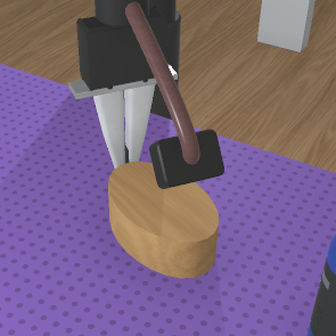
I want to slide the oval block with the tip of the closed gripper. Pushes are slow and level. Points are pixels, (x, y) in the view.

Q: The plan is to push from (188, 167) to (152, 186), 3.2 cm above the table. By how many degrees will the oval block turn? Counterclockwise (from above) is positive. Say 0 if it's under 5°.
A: 21
